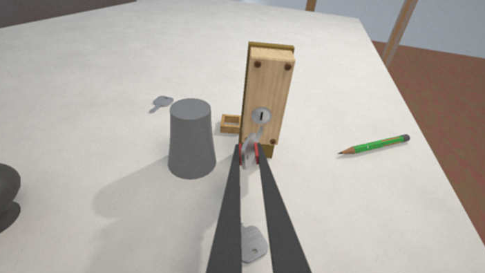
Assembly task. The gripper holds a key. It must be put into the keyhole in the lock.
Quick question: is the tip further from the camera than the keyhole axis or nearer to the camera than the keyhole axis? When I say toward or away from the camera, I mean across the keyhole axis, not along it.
further
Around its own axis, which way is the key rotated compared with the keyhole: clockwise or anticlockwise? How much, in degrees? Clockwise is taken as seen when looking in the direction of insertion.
Can't tell exactly from this view: somewhere between 2° clockwise and 28° anticlockwise. I'd look again from closer, or from another side.
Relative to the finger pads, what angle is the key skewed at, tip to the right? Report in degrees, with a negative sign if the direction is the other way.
24
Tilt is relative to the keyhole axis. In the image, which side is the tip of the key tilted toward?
Right
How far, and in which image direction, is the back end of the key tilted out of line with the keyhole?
21° to the left
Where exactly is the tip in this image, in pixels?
(262, 127)
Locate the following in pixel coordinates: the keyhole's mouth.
(261, 116)
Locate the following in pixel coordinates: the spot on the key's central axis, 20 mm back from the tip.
(255, 140)
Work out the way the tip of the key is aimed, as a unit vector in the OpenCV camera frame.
[0.38, -0.51, 0.77]
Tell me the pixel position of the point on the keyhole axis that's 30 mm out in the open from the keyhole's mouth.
(263, 137)
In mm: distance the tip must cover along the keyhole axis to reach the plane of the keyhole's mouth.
5.4 mm
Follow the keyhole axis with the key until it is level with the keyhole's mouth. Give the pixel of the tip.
(262, 123)
